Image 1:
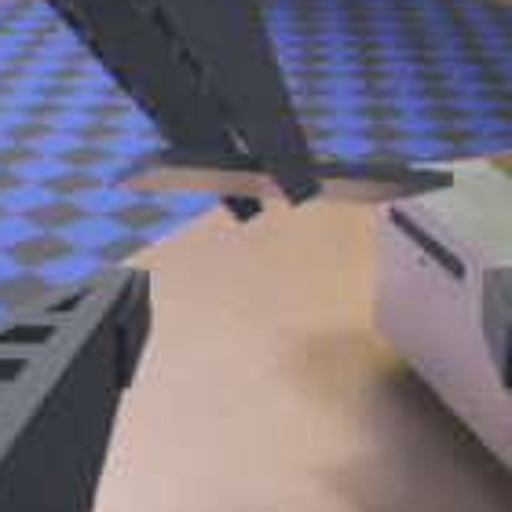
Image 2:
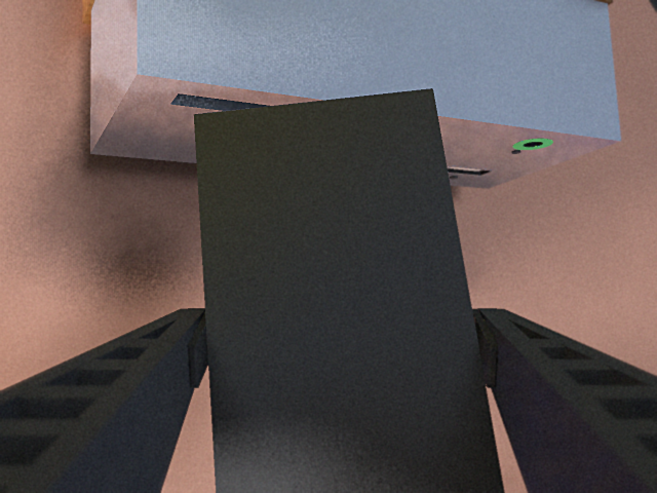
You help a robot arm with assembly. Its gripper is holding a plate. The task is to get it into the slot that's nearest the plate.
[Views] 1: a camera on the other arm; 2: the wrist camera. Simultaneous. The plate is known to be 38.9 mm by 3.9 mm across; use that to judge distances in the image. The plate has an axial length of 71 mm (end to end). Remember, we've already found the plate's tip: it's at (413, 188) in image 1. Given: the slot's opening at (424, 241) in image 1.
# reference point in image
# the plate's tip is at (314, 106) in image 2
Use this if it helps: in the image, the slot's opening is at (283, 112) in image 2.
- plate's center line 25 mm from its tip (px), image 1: (320, 182)
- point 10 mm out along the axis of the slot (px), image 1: (388, 247)
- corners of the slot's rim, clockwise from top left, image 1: (390, 202), (464, 263), (463, 284), (389, 221)
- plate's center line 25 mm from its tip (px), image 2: (331, 249)
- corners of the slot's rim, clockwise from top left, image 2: (178, 93), (387, 120), (373, 129), (170, 104)
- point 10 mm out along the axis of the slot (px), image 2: (285, 166)
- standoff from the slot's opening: 4 mm
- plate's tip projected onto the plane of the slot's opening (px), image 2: (313, 84)
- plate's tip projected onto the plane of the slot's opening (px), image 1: (426, 187)

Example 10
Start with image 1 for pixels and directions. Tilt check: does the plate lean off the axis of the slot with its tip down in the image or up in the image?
down

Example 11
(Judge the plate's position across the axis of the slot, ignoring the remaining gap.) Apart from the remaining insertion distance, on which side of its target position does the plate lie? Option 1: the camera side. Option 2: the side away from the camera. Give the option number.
1

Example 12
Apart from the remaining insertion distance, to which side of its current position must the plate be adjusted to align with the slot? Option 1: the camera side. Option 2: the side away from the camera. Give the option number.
2

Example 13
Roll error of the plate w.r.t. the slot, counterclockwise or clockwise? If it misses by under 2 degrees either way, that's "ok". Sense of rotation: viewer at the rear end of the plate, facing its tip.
counterclockwise

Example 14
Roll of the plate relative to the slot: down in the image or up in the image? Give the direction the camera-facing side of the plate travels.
up

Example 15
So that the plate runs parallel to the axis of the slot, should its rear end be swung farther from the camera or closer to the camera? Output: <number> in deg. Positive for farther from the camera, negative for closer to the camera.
4.0

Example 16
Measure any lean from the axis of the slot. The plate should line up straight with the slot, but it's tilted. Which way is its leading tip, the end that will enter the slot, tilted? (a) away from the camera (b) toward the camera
a

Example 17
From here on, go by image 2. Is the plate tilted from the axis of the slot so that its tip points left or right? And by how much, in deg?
3.8 degrees left

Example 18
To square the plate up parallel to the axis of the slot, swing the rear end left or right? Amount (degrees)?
3.8 degrees left
